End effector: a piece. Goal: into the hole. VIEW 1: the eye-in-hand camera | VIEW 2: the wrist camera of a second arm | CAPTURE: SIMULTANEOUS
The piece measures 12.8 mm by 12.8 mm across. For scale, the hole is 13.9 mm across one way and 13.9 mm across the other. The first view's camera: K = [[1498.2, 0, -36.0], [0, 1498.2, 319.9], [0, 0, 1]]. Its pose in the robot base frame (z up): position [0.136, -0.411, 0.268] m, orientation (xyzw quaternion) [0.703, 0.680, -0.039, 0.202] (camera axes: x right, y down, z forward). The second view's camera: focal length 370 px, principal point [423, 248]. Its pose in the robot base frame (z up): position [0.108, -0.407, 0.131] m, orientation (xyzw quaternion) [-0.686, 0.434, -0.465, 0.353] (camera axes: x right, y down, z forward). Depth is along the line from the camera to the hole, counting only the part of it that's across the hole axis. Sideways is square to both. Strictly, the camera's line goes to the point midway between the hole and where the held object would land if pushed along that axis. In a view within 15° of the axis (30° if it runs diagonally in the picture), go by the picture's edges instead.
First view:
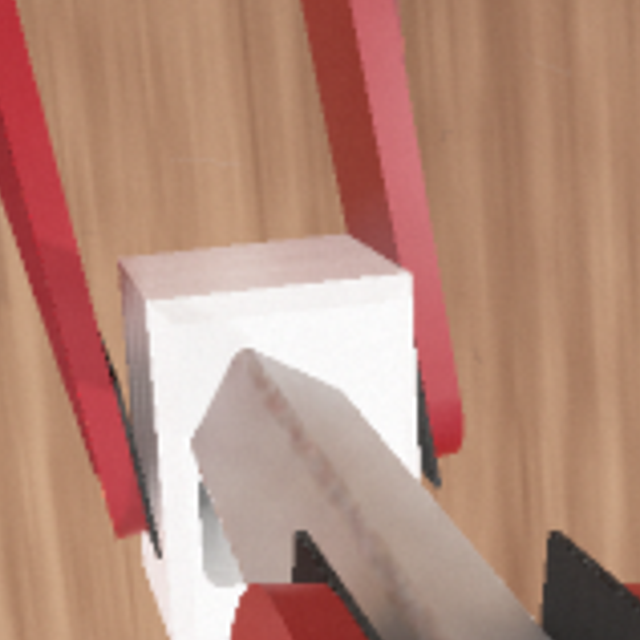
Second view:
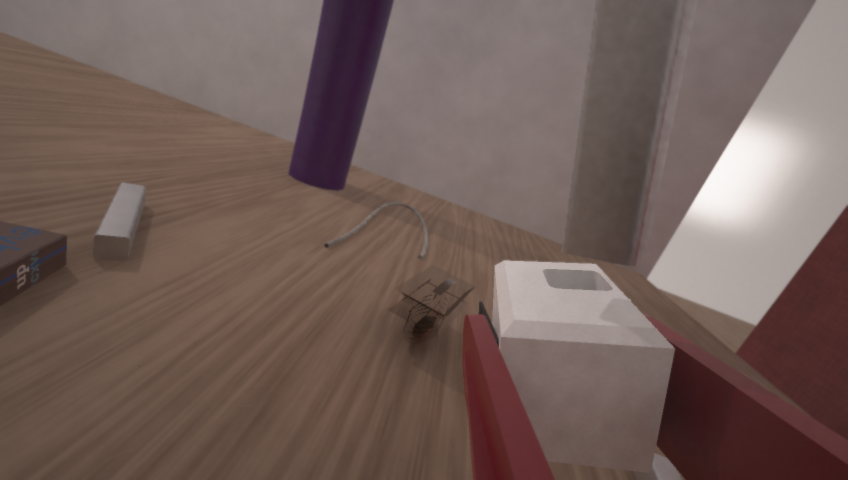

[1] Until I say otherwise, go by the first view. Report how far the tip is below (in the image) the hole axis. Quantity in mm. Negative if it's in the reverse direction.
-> -15
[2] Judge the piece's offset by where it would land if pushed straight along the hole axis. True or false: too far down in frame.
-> False
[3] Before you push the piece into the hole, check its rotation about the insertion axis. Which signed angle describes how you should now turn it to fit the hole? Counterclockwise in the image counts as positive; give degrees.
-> +31°
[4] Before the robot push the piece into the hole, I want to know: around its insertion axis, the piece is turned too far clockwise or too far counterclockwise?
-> Too far clockwise
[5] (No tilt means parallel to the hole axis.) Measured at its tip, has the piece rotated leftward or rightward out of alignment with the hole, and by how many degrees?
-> Rightward, 2°
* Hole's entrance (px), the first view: [262, 525]
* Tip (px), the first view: [268, 423]
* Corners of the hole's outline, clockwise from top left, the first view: [195, 473], [320, 459], [326, 576], [204, 589]
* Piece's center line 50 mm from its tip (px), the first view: [394, 632]
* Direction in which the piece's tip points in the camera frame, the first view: [0.02, -0.23, 0.97]
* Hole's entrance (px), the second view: [575, 278]
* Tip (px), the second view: [604, 252]
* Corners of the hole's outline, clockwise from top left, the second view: [541, 268], [597, 270], [615, 291], [550, 288]
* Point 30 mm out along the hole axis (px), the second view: [588, 150]
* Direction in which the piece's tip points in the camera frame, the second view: [-0.03, 0.96, 0.27]
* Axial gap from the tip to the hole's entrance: 11 mm
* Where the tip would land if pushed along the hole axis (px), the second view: [597, 305]
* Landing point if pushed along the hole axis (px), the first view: [245, 394]
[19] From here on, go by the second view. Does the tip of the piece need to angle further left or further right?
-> Further right
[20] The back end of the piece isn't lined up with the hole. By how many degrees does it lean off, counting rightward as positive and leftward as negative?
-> +2°
